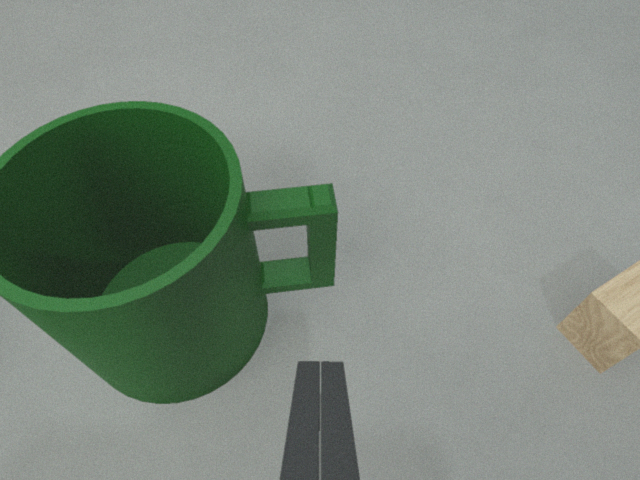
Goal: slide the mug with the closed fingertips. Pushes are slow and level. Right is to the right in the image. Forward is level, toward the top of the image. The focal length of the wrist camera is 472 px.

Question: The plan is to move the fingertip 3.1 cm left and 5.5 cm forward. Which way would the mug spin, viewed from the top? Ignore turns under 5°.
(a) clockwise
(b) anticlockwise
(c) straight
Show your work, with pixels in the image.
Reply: The push goes from (320, 382) to (229, 220).
In the image, it goes mostly up.
The center of mass is at (173, 271). Projected to the push's height, it's at (156, 238).
The push's line passes right of the center of mass.
Pushing up, right of the center of mass, turns it counterclockwise.
Answer: b

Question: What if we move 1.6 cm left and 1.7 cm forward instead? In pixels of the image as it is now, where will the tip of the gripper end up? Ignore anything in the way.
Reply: (266, 322)

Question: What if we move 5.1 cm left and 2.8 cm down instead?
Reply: (162, 408)
